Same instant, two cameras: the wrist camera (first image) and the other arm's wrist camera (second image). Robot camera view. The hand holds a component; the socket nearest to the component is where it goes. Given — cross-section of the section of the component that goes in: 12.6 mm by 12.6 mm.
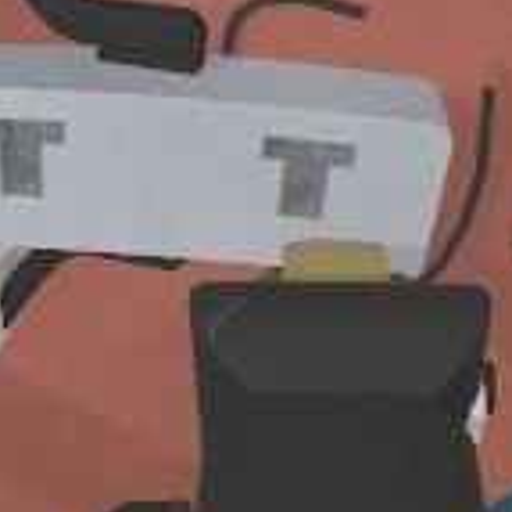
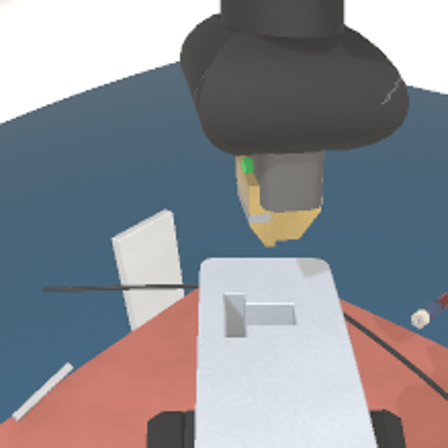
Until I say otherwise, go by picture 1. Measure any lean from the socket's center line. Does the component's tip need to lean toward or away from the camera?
It needs to lean toward the camera.
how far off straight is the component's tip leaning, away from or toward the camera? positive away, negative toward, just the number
+3°
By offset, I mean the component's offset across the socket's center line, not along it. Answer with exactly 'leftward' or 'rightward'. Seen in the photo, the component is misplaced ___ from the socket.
rightward
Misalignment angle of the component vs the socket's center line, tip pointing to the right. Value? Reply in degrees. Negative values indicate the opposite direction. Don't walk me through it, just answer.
1
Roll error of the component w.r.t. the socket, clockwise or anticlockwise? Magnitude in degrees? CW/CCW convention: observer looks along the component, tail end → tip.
7° anticlockwise
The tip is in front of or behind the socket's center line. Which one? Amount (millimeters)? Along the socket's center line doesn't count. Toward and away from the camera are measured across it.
3.7 mm behind
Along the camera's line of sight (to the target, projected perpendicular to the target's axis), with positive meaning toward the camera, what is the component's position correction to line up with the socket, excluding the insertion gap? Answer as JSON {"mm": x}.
{"mm": 3.7}
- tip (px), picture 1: (332, 258)
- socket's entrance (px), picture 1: (305, 181)
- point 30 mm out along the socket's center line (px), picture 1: (309, 309)
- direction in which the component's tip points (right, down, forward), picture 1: [0.04, -0.72, 0.69]
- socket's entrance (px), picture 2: (260, 313)
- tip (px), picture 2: (279, 236)
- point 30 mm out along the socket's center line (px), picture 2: (267, 161)
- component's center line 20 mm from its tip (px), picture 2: (280, 129)
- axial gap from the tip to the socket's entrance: 14.3 mm
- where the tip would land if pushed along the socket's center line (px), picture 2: (275, 301)
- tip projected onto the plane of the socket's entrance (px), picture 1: (328, 202)
